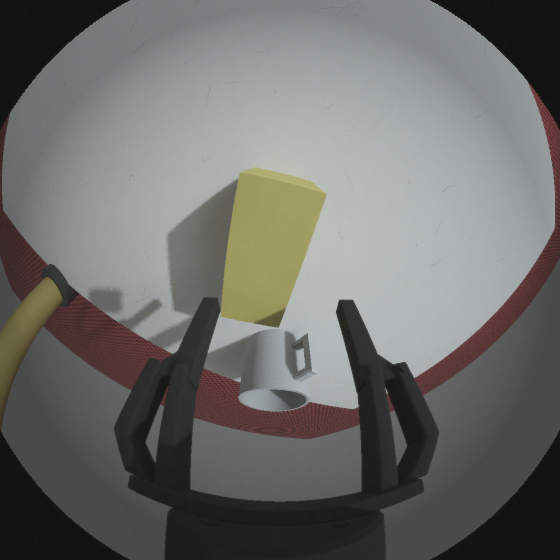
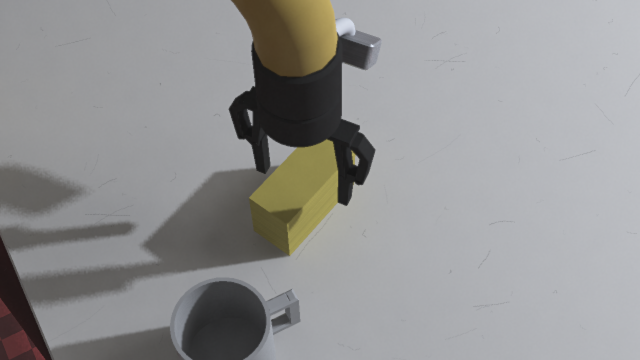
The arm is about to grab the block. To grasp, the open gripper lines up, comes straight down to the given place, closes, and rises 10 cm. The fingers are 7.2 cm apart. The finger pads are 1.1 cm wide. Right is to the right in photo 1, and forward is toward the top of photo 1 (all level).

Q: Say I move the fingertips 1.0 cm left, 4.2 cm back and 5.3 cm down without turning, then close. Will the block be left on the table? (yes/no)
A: yes

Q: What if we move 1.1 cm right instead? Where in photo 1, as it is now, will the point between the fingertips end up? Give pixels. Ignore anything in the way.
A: (297, 306)

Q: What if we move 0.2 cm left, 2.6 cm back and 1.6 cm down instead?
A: (275, 317)

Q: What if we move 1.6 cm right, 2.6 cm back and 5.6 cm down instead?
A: (296, 285)

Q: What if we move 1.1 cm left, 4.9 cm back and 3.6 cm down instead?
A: (266, 318)

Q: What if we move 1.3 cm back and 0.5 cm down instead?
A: (278, 314)

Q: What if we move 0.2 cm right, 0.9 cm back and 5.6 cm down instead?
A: (281, 268)

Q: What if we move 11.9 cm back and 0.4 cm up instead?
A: (278, 391)

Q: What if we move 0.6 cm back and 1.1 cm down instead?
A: (278, 301)
